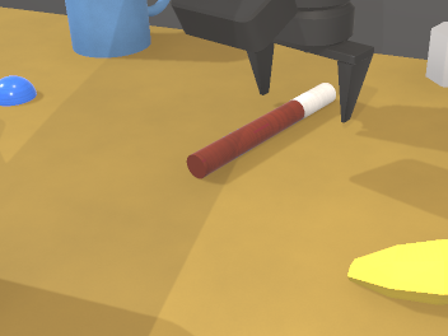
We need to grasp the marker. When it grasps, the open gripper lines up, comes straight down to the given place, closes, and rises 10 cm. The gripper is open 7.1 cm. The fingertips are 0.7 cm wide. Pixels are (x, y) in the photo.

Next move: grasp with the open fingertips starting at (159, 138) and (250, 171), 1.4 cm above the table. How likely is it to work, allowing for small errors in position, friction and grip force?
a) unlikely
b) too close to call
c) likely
a
